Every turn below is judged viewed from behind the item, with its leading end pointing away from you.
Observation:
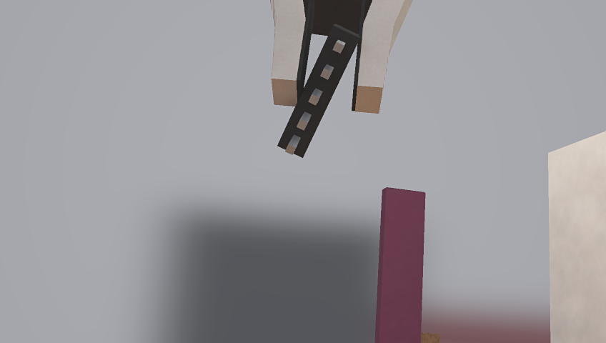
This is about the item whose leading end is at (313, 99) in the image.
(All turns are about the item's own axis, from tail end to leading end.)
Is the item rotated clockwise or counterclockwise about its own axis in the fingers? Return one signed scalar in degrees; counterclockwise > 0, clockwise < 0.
+20.7

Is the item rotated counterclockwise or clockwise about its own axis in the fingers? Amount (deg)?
20.7° counterclockwise
